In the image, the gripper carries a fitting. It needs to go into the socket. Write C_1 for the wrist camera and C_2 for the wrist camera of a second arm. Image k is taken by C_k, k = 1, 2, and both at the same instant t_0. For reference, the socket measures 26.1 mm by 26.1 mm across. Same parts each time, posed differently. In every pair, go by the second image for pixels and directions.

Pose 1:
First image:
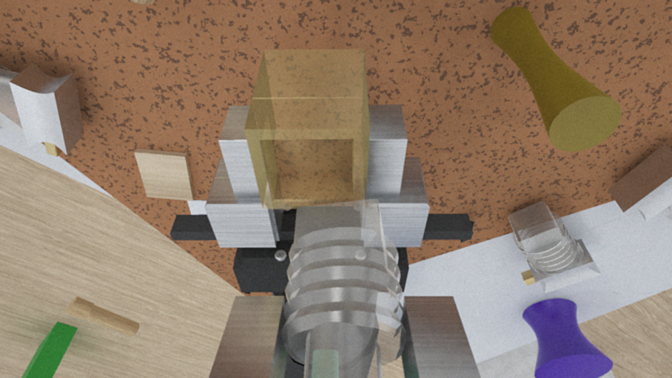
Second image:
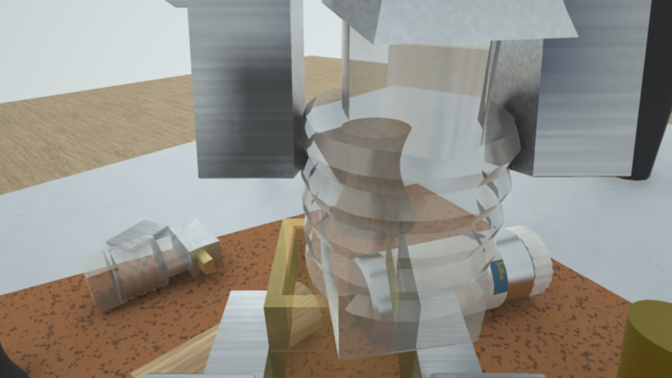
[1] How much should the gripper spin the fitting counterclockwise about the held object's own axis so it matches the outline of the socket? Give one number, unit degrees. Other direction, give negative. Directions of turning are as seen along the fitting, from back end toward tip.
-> -9
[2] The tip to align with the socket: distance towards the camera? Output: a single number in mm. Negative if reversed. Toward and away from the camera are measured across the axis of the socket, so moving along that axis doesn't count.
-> -19.7

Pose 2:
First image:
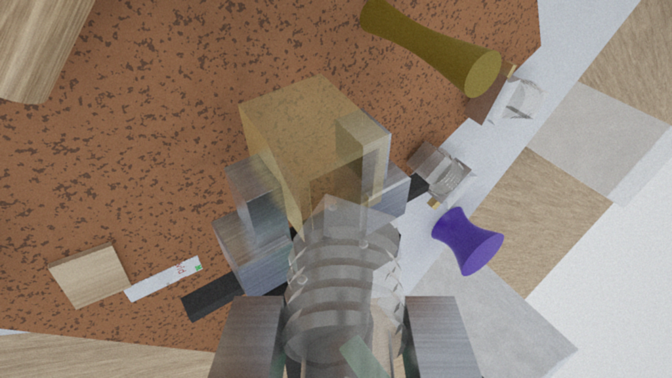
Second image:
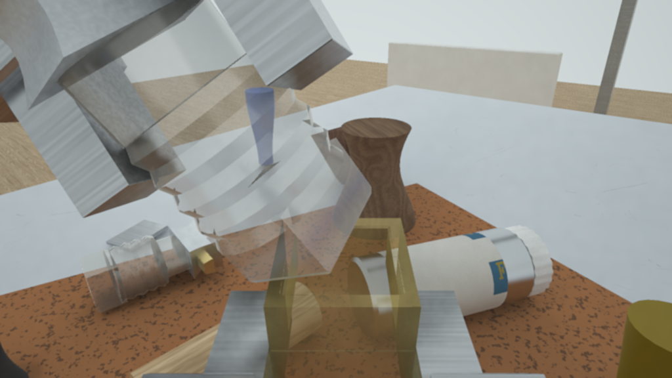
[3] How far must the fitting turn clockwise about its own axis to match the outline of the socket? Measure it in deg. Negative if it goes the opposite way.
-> -27
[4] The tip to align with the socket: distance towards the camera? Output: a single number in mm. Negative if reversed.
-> -4.0

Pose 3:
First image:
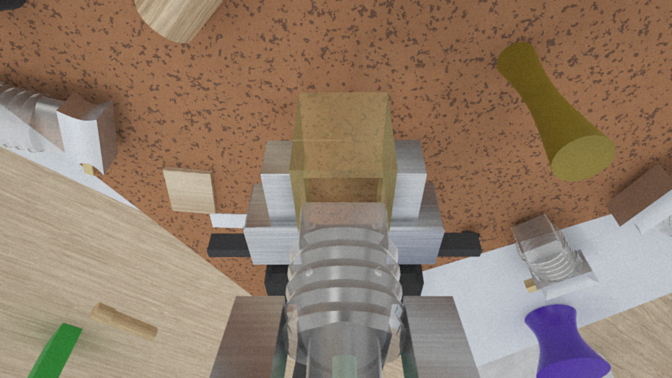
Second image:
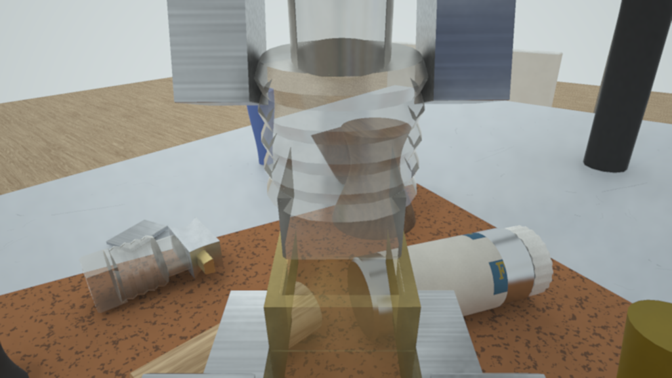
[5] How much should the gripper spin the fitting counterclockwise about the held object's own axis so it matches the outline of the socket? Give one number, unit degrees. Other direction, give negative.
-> 0
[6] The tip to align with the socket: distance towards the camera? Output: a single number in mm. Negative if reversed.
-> 0.0

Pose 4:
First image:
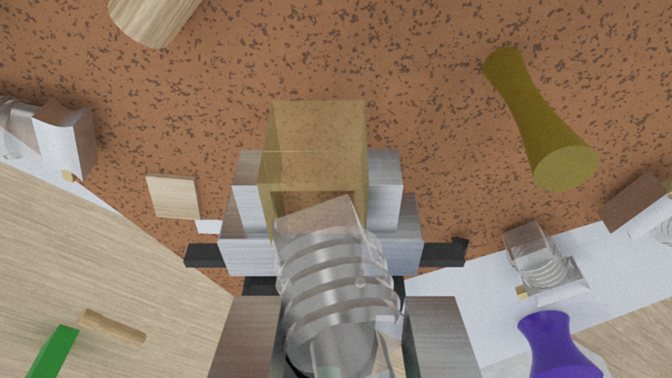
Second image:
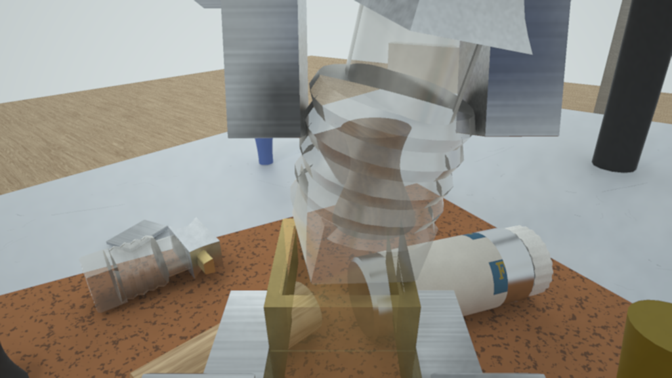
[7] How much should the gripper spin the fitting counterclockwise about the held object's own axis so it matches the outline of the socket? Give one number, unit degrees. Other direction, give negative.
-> -15
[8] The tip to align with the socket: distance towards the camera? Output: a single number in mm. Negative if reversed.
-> -1.0
